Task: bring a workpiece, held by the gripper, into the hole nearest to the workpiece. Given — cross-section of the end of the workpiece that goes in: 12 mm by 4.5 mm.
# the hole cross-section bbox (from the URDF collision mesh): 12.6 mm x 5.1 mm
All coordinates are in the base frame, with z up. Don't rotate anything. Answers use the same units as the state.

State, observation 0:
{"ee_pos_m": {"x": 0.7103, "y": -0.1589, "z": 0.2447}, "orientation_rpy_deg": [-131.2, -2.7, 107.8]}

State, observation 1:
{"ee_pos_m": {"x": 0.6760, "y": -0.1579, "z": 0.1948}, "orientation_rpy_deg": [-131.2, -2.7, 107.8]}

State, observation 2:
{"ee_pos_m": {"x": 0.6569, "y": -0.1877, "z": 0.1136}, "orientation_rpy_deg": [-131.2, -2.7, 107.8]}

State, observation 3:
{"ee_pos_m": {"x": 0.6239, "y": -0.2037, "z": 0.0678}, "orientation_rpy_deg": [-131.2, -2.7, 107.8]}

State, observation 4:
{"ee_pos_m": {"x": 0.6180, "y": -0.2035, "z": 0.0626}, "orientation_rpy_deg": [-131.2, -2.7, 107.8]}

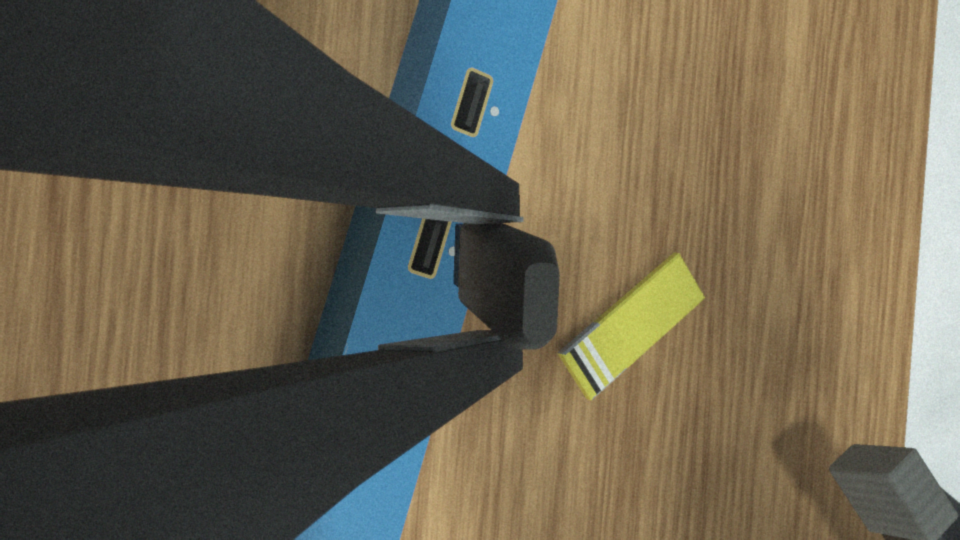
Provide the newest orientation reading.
[-131.2, -2.7, 107.8]
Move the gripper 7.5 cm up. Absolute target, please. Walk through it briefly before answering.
Now at {"x": 0.6180, "y": -0.2035, "z": 0.0626}
Move by {"x": 0.0000, "y": 0.0000, "z": 0.0750}
x: 0.6180 + 0.0000 = 0.6180
y: -0.2035 + 0.0000 = -0.2035
z: 0.0626 + 0.0750 = 0.1376
Final answer: {"x": 0.6180, "y": -0.2035, "z": 0.1376}
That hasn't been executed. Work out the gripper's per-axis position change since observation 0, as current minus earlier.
{"x": -0.0923, "y": -0.0446, "z": -0.1821}
